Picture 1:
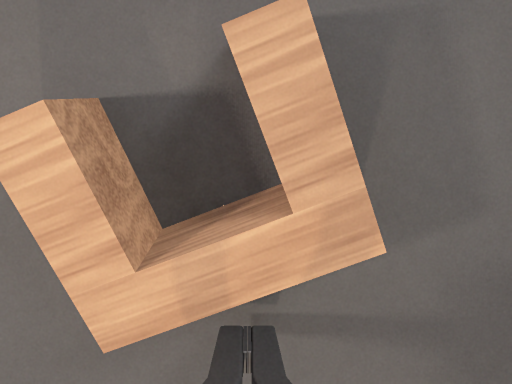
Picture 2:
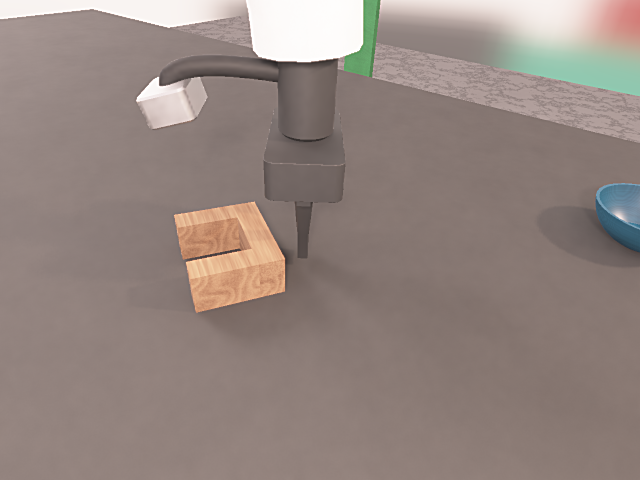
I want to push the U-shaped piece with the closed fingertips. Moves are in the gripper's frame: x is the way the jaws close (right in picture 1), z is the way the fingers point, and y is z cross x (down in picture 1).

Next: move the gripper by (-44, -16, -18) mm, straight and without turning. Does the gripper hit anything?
Yes

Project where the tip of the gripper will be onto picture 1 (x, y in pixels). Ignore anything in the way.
(113, 332)

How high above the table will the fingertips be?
27 mm
